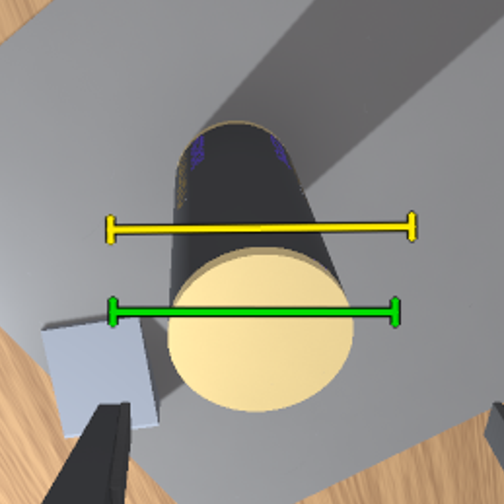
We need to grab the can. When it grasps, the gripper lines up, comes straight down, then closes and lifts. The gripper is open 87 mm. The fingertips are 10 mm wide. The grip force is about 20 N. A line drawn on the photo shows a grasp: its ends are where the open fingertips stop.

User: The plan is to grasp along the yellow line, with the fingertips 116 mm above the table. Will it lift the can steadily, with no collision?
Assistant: No
